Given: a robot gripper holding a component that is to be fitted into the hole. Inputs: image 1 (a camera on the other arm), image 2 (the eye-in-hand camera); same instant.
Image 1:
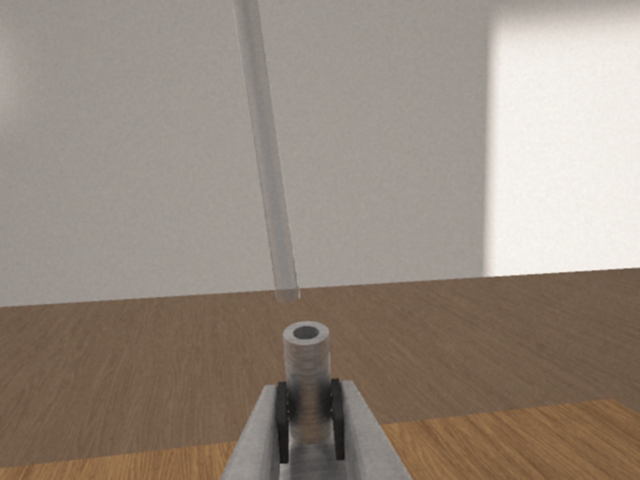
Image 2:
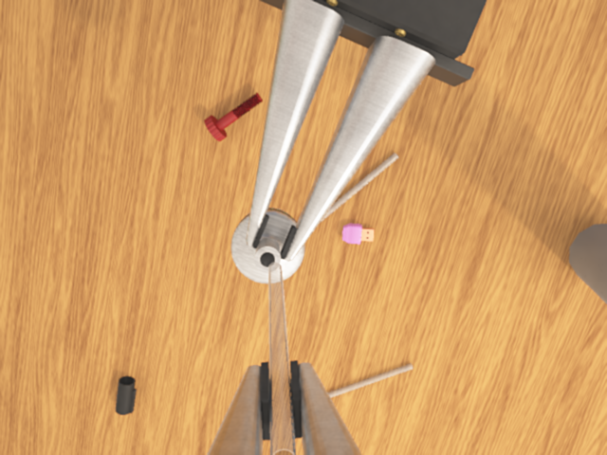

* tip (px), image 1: (288, 298)
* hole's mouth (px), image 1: (306, 332)
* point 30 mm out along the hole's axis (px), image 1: (300, 224)
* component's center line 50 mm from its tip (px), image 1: (259, 100)
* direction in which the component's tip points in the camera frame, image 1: [0.13, 0.97, 0.18]
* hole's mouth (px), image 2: (267, 259)
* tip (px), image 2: (275, 268)
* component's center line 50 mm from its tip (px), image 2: (277, 322)
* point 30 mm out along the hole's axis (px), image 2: (266, 272)
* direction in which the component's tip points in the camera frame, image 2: [-0.07, -0.29, 0.95]
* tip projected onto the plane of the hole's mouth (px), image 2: (275, 264)
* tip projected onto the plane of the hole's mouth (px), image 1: (290, 331)
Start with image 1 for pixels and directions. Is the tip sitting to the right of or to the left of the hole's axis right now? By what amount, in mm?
left, 4.1 mm
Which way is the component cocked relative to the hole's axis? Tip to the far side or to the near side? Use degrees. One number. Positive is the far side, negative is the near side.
-11
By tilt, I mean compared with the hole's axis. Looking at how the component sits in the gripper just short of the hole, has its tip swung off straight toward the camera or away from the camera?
Its tip has swung 11° toward the camera.
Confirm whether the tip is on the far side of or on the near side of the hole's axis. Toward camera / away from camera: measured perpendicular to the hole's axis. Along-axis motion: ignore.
far side
